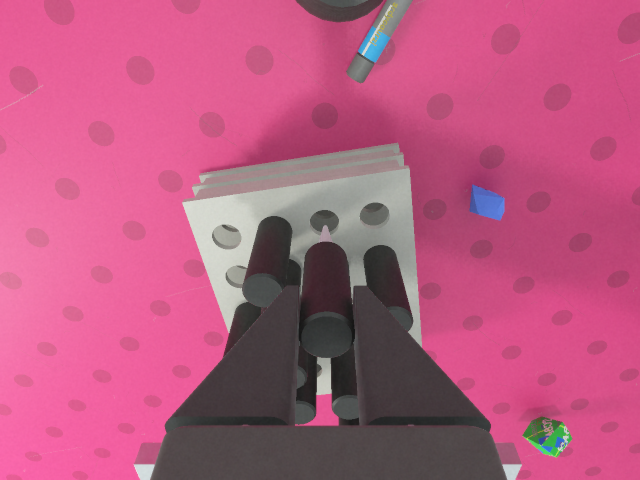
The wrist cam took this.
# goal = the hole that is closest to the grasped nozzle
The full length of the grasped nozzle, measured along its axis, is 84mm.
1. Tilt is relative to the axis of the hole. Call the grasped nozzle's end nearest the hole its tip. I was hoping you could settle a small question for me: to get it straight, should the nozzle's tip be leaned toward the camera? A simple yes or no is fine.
Yes

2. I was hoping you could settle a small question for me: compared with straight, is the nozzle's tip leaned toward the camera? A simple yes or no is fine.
No

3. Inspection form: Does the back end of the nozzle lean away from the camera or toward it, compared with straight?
The back end leans 6° toward the camera.

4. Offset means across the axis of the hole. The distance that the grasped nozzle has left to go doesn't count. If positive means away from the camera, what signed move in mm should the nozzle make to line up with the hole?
+3.0 mm

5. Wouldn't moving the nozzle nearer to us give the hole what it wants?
No
